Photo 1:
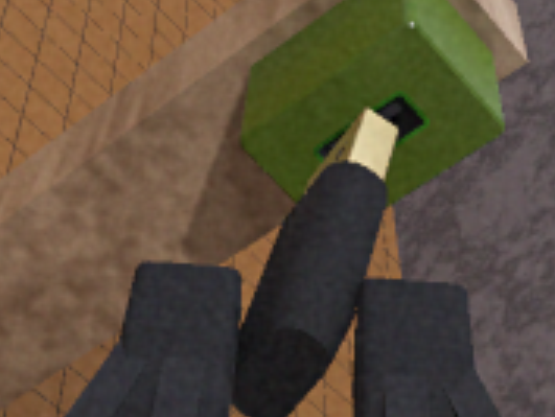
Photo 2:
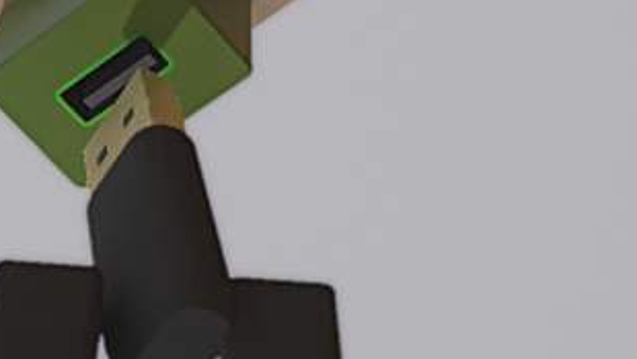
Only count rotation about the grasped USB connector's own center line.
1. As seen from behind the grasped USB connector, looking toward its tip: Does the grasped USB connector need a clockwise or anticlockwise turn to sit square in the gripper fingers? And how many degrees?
29° anticlockwise

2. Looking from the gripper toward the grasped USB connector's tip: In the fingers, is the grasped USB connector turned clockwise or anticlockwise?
clockwise

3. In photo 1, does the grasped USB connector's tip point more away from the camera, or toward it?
away

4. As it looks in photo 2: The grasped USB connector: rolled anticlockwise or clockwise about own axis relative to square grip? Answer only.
clockwise
